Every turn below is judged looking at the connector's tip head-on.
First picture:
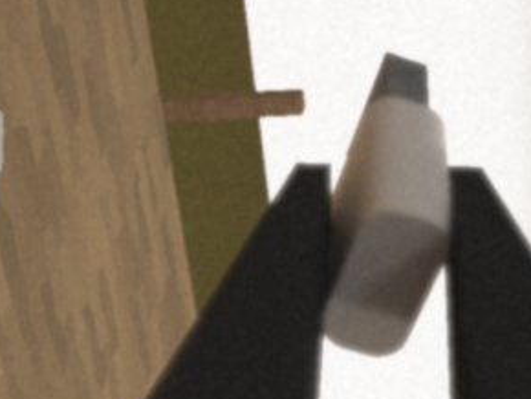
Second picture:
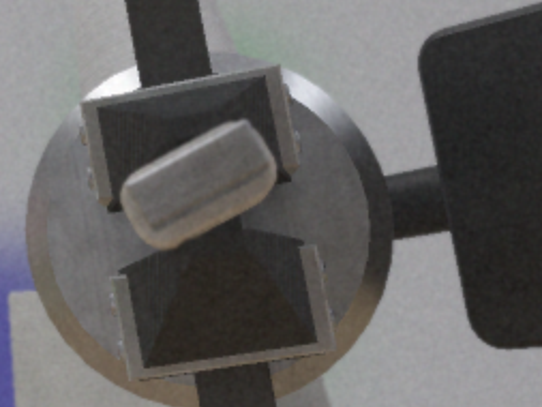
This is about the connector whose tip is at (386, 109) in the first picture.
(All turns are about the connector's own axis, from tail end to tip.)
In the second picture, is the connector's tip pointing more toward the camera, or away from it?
toward
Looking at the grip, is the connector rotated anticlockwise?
yes
